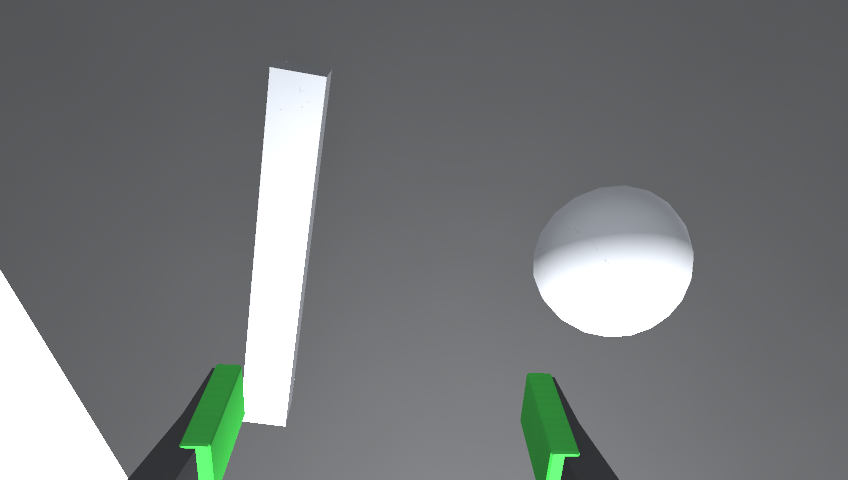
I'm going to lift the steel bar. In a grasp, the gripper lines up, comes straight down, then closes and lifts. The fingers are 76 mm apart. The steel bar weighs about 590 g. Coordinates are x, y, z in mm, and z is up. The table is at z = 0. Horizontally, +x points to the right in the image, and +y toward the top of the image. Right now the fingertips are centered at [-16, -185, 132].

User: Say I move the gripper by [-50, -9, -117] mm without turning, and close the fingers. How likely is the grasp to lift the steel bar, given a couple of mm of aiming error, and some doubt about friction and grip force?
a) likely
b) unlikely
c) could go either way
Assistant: a
